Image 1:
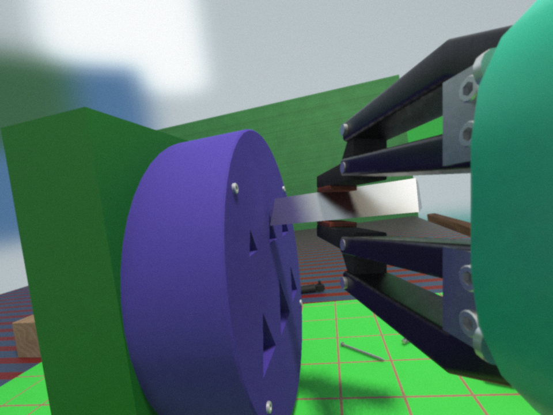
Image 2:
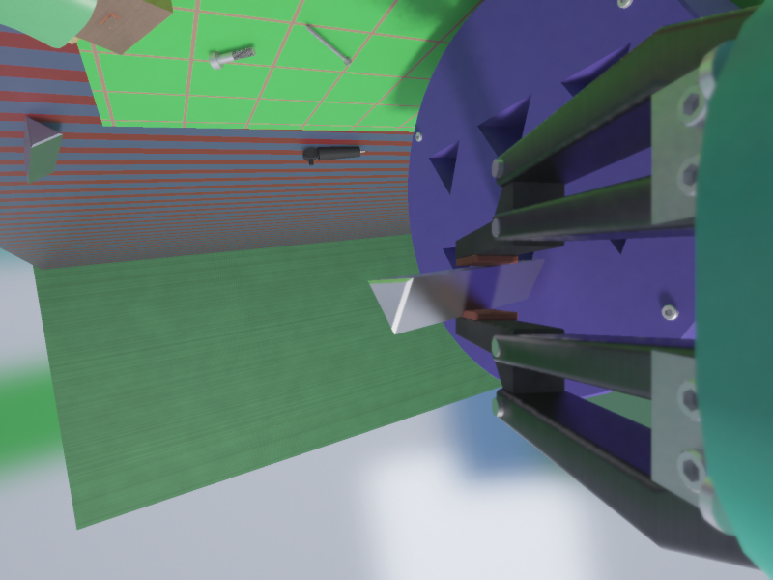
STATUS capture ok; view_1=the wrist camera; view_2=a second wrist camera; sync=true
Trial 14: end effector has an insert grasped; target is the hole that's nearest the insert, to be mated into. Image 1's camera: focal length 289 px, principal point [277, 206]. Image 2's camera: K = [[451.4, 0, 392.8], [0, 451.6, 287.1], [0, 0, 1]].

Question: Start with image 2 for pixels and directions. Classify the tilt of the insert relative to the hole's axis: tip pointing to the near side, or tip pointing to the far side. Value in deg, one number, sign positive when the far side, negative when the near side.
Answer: +17
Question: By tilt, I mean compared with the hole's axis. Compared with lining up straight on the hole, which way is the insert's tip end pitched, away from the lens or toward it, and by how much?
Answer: Away from the lens, 17°
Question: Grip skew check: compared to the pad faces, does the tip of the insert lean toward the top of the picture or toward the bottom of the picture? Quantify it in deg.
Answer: up, 6°
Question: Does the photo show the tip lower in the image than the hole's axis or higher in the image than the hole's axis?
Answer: lower
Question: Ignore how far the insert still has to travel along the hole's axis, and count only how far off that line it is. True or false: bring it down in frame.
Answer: False
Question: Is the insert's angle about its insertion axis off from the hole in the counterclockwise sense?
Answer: No.
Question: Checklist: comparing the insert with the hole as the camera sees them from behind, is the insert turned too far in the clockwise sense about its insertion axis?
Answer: Yes
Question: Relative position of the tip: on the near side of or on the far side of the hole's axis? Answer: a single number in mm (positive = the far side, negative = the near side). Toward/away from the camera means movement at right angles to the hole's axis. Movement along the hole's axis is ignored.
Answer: -4.4
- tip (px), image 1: [275, 215]
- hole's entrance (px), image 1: [272, 232]
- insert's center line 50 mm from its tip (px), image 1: [358, 206]
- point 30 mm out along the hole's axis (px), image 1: [320, 226]
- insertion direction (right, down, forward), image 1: [-0.97, 0.14, 0.20]
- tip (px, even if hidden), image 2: [526, 273]
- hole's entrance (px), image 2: [522, 249]
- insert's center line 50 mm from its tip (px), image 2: [451, 286]
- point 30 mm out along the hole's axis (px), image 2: [466, 256]
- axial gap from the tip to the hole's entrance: 4.6 mm
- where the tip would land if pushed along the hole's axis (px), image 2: [534, 271]
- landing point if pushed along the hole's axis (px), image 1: [268, 216]
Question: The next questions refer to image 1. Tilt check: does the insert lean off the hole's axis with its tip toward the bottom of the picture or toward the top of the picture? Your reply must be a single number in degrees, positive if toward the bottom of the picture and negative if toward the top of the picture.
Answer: -2
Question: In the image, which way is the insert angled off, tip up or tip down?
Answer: Tip up
